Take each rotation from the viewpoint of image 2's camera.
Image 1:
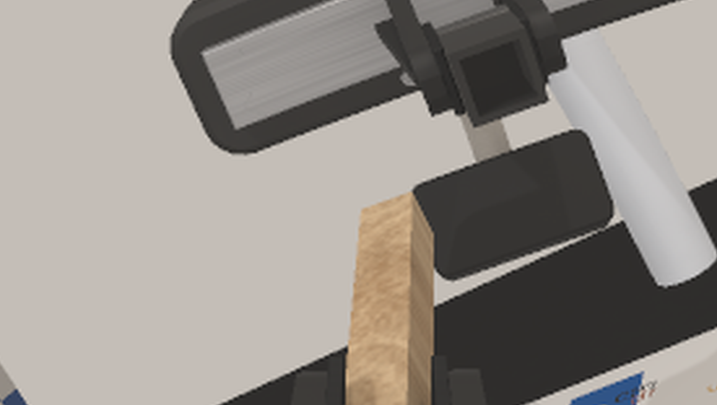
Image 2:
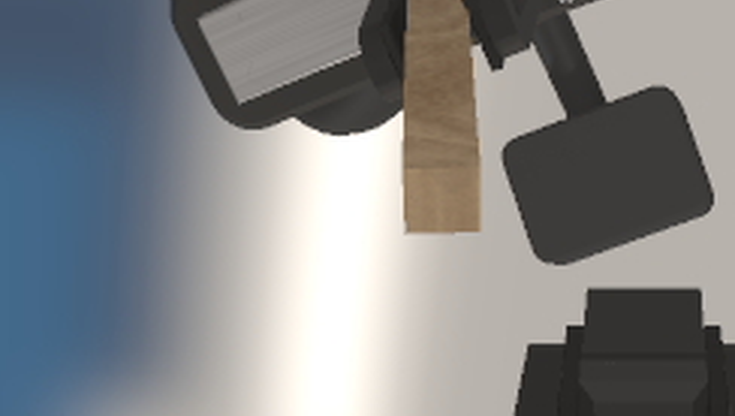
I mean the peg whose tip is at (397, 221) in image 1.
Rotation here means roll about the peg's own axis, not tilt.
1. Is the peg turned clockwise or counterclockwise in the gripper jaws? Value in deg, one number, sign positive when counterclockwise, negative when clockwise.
-23
